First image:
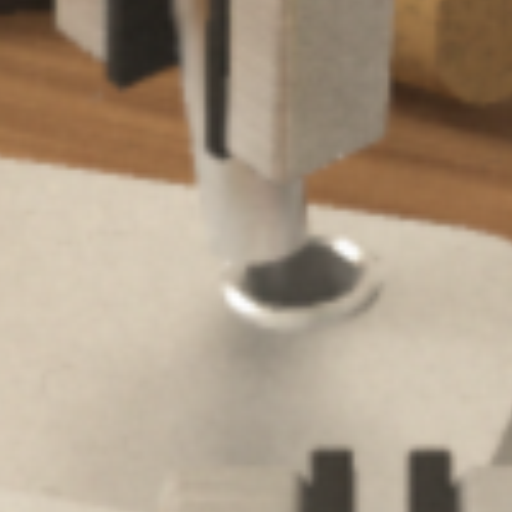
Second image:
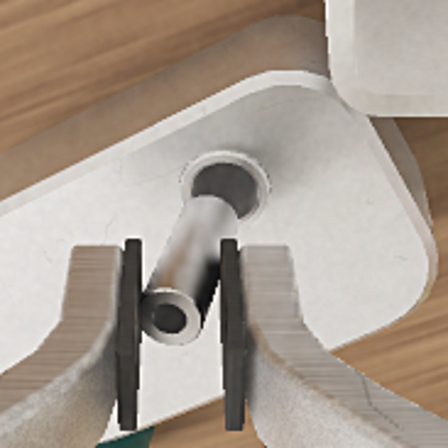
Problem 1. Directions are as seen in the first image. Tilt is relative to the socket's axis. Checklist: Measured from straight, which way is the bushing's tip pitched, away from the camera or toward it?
The tip is pitched 5° toward the camera.
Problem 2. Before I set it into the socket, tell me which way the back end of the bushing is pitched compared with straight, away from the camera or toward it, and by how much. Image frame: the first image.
Away from the camera by 5°
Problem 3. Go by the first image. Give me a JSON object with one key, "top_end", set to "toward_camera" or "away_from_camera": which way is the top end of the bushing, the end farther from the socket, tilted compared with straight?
{"top_end": "away_from_camera"}
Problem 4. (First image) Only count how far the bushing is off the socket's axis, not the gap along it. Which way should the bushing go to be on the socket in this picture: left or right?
right
